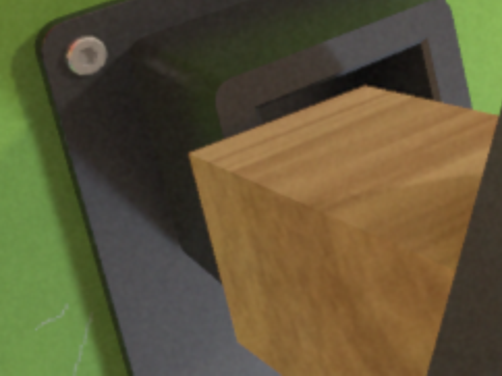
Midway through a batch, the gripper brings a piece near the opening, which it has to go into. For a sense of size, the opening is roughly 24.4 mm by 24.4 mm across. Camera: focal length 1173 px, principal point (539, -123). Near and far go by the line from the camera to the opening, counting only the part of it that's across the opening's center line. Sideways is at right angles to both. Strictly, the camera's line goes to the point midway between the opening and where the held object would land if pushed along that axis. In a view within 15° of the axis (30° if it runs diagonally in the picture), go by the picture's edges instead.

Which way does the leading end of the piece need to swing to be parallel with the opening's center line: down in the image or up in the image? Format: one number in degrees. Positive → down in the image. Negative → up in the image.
-3
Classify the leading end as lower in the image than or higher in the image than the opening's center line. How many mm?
lower, 9.0 mm
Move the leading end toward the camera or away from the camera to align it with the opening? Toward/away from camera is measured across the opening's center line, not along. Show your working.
Leading end at (302, 208), opening at (366, 160)
Gap along the axis ≈ 2.4 mm
Pushed straight in, it lands at (294, 203)
Its miss has a component of 41.6 px toward the camera
Scale that way ≈ 6.54 px/mm
Offset = 41.6 / 6.54 = 6.4 mm
Answer: away
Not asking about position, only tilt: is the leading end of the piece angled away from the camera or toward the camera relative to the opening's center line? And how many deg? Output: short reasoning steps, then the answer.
If it were straight, the piece would be seen about 31° from end-on
It's seen about 27° from end-on
Its rear end leans 31 - 27 = 4° toward the camera, so its leading end points away from the camera
Answer: away, 4°
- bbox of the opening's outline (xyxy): [261, 43, 459, 284]
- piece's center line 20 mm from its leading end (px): (374, 241)
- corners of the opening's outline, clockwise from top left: (261, 110), (423, 43), (459, 205), (304, 284)
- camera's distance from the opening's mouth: 16.3 cm
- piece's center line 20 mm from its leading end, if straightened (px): (379, 256)
